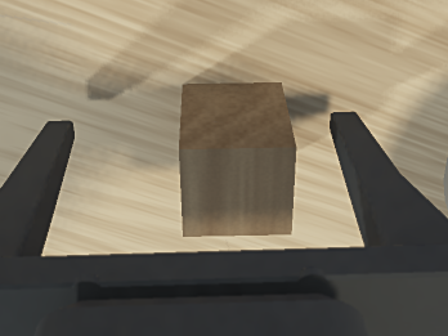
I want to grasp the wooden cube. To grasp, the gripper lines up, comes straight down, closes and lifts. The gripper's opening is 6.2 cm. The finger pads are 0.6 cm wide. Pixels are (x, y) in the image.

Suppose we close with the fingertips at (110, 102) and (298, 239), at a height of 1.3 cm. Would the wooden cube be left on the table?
Yes
